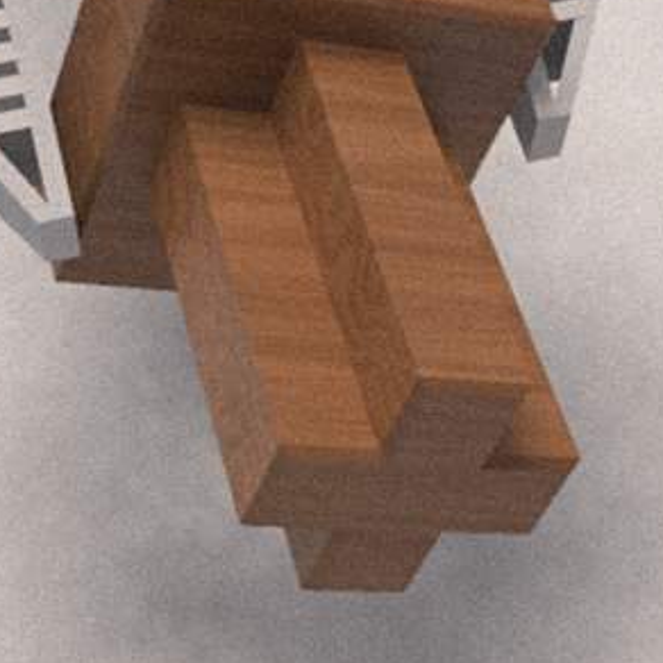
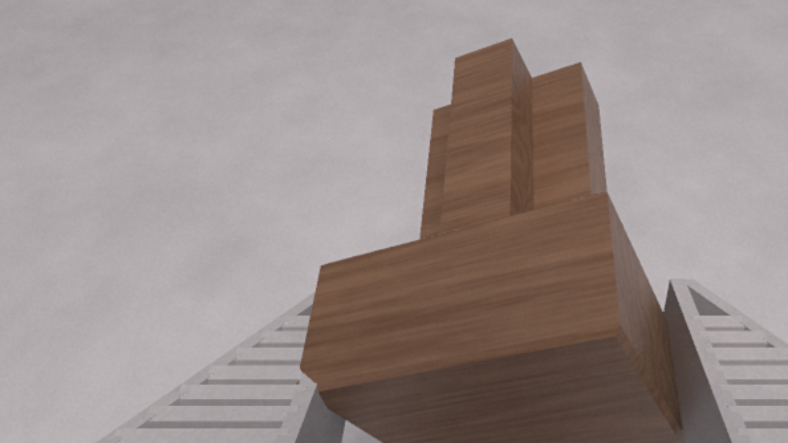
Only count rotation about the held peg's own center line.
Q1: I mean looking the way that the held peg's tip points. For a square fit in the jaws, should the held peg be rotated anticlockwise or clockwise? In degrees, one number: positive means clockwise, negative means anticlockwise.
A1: 23
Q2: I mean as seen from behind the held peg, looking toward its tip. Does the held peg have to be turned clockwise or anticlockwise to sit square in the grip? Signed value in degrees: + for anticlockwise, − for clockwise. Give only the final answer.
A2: -23
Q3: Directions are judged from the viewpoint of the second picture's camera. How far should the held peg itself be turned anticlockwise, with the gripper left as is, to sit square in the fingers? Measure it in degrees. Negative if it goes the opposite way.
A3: -23
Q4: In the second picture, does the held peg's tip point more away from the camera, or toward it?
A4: Away
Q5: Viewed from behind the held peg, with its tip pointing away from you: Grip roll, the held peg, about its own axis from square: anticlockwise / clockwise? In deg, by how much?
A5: Anticlockwise, 23°
